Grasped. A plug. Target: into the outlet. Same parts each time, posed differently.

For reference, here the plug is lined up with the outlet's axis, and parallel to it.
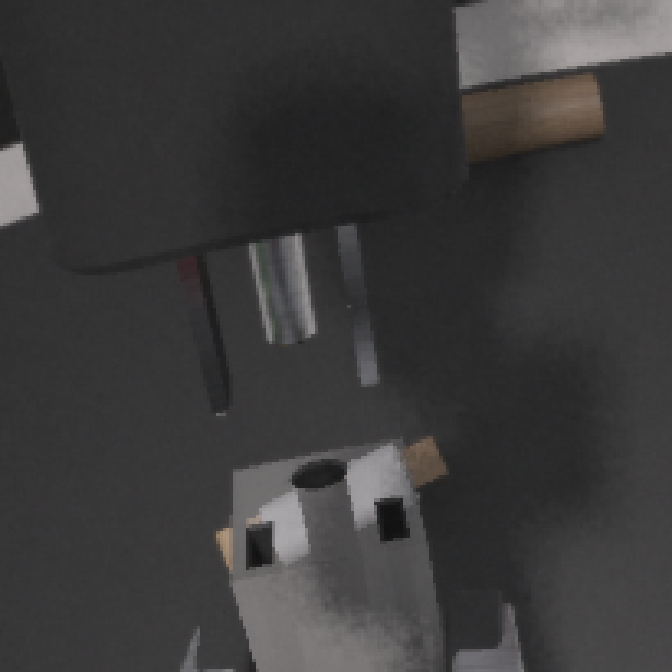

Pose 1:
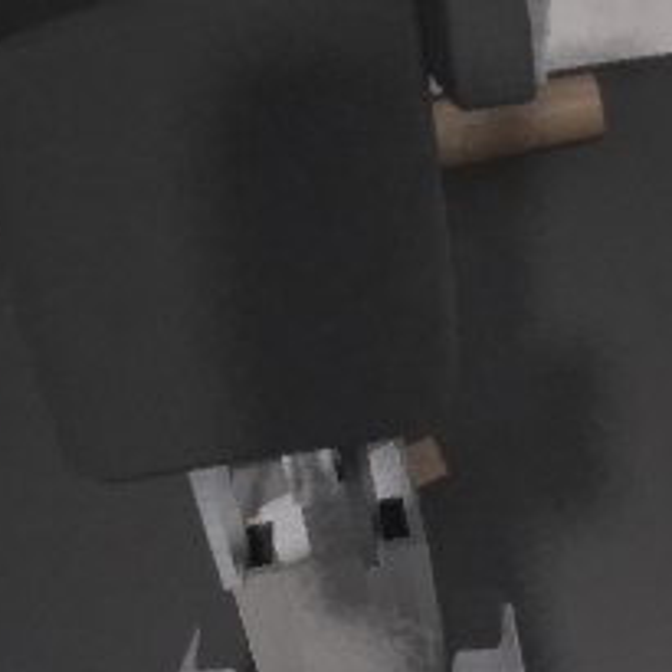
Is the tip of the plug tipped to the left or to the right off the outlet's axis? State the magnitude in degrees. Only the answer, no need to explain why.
right, 1 degree
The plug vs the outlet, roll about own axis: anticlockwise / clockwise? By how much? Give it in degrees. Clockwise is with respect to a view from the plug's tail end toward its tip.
clockwise, 8 degrees
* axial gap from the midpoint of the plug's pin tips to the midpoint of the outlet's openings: 0 mm

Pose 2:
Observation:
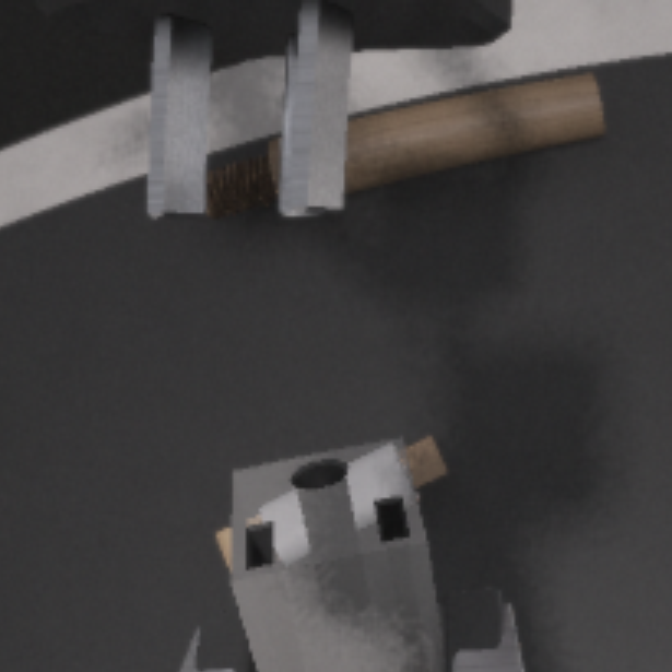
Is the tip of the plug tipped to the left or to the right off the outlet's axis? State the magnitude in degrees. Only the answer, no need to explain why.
left, 12 degrees
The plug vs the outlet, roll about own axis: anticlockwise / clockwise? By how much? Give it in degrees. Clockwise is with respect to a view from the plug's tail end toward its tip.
clockwise, 26 degrees
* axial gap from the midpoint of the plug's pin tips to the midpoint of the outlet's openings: 30 mm

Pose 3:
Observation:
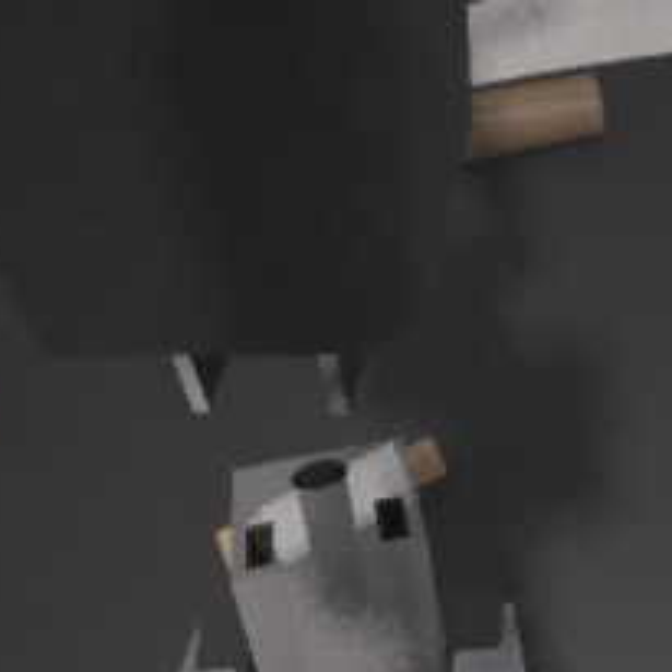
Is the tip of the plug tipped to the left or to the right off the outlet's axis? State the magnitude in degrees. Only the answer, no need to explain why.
right, 3 degrees
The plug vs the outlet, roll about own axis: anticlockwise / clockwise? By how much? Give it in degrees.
clockwise, 18 degrees
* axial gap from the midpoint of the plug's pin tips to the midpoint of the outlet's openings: 16 mm

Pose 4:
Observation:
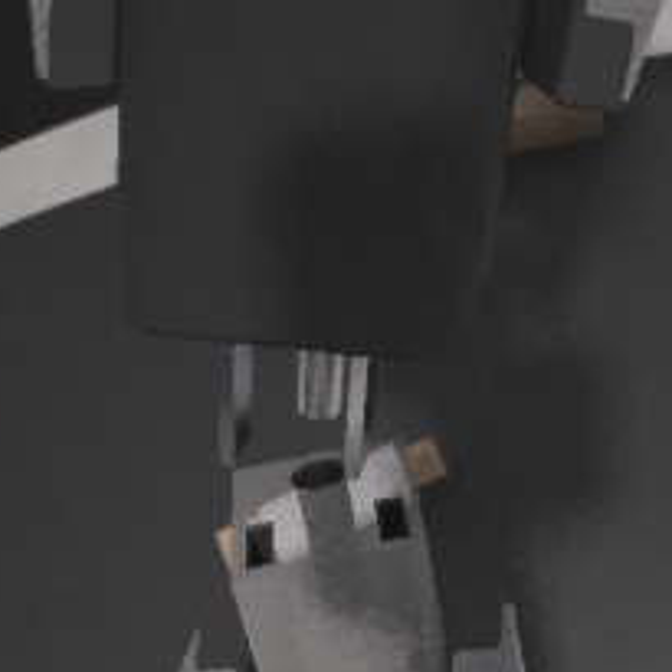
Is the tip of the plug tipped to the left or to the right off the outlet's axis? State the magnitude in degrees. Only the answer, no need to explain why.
left, 12 degrees
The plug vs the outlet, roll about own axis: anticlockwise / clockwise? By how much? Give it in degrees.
clockwise, 15 degrees
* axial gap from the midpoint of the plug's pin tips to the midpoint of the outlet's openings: 2 mm

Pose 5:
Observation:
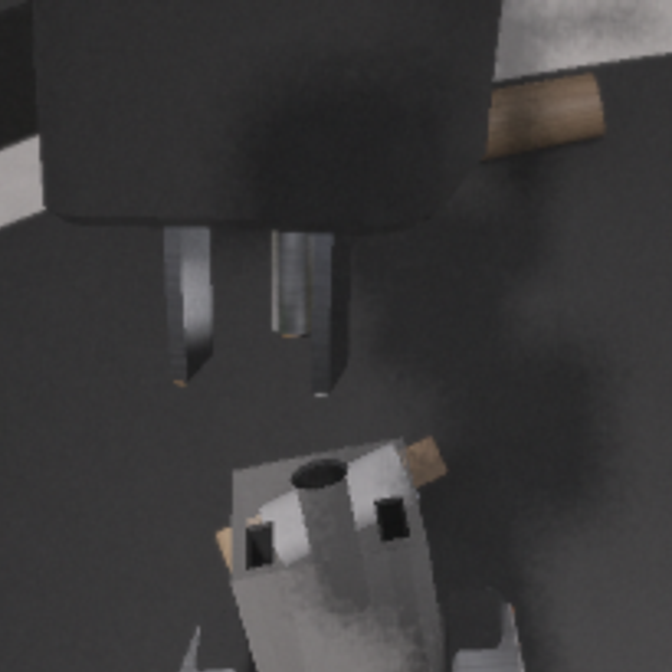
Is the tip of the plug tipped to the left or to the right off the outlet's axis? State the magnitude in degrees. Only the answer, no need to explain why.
left, 10 degrees
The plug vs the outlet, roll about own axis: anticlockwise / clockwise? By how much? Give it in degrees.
clockwise, 18 degrees
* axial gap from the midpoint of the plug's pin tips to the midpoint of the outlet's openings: 16 mm
